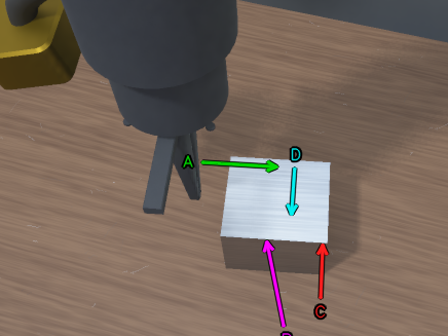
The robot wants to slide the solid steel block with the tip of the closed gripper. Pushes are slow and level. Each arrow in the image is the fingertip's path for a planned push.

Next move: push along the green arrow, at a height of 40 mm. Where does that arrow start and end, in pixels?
From (202, 162) to (276, 166)

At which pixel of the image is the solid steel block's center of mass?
(277, 216)

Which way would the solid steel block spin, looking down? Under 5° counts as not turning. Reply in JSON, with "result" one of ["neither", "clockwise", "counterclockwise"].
{"result": "clockwise"}
